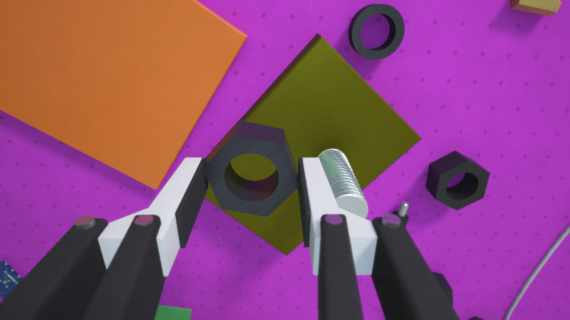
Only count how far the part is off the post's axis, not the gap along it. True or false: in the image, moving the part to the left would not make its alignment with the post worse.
False
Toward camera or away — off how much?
33.3 mm toward the camera.
